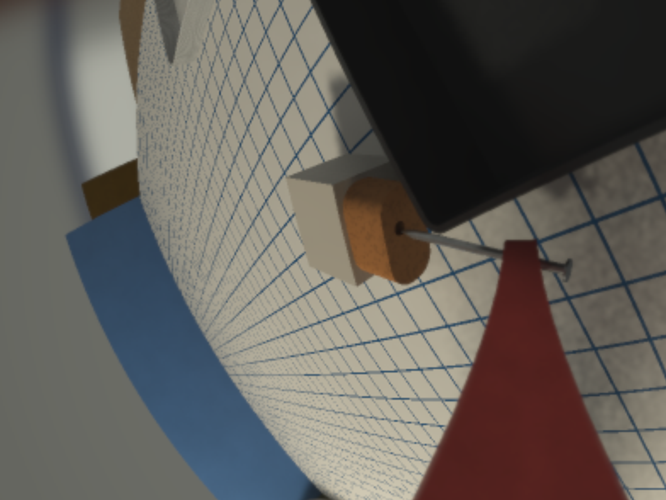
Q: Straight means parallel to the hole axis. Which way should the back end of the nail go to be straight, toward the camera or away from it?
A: Toward the camera, by 7°.
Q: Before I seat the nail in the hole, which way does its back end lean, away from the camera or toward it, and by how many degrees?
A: Away from the camera, by 7 degrees.
